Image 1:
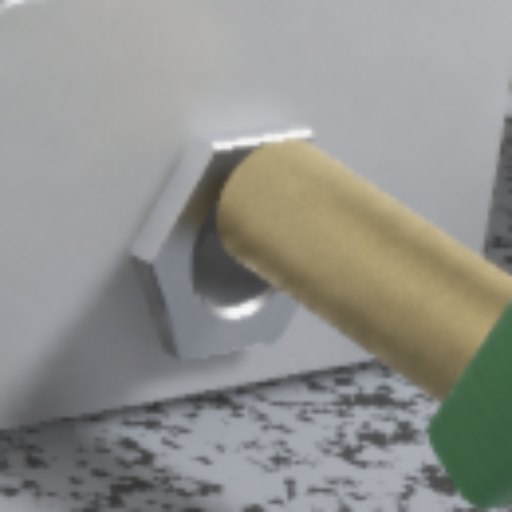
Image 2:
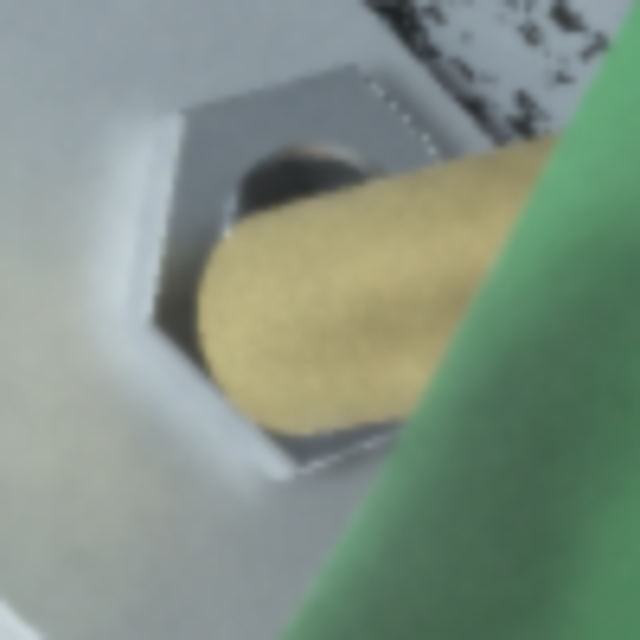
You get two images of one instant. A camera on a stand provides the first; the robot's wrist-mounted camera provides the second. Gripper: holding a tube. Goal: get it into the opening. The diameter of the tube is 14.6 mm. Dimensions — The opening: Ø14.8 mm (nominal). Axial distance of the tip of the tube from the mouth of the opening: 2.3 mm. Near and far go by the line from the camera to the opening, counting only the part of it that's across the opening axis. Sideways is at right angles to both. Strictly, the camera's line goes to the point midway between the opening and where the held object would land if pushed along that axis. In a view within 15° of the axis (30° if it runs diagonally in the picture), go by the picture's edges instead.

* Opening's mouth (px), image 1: [248, 246]
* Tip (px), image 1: [272, 200]
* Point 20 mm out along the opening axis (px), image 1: [381, 315]
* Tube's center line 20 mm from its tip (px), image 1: [391, 282]
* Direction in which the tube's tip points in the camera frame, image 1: [-0.46, -0.34, 0.82]
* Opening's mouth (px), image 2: [328, 263]
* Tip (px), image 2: [293, 321]
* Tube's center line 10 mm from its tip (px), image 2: [393, 298]
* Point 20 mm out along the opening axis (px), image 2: [502, 207]
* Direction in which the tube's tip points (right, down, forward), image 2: [-0.73, 0.18, 0.66]
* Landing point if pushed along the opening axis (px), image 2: [275, 326]
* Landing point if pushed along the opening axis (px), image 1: [257, 193]
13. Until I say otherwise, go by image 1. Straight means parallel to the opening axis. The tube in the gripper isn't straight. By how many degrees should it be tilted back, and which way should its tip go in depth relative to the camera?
3°, tip toward the camera
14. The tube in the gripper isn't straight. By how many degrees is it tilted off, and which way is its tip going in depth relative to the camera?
3°, tip away from the camera
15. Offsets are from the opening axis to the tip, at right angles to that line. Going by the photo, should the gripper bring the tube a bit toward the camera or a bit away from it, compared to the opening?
A bit away from the camera, 2.4 mm.
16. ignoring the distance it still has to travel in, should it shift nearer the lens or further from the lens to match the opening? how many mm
further from the lens, 2.4 mm
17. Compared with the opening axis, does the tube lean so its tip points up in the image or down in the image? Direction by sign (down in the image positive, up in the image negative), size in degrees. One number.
-6
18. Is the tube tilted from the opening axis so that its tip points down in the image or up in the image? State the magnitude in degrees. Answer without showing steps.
6° up
